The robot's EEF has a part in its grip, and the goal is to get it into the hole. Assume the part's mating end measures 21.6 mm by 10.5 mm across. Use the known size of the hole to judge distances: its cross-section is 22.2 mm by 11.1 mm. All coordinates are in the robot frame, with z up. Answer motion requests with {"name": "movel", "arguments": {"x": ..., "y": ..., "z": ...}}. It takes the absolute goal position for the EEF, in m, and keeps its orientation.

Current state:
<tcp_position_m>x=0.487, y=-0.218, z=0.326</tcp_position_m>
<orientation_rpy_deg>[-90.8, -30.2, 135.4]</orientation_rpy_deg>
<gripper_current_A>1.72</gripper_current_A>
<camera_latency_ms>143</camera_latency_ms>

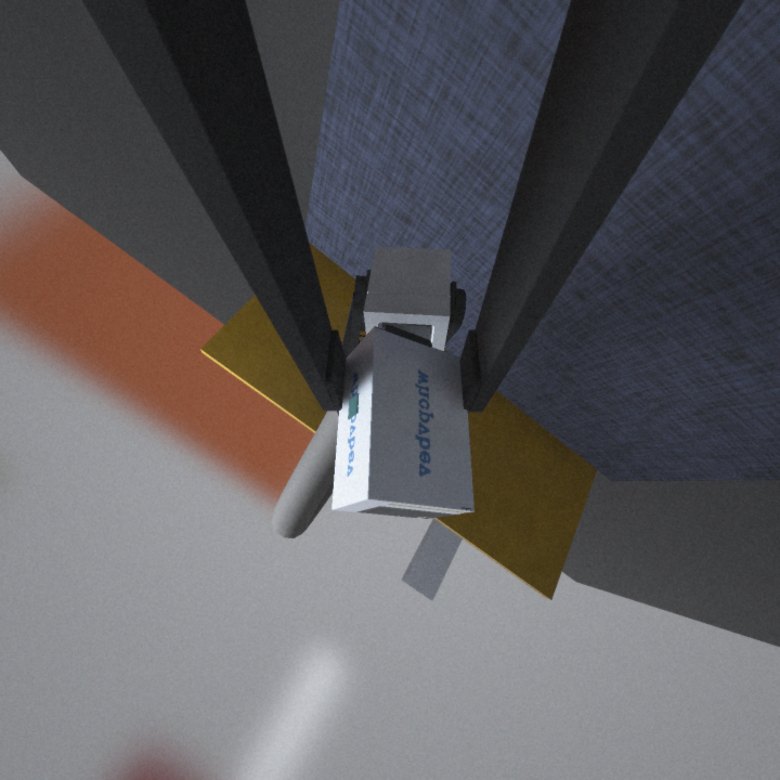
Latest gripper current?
1.72 A

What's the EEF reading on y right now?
-0.218 m

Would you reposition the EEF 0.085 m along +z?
{"name": "movel", "arguments": {"x": 0.487, "y": -0.218, "z": 0.411}}
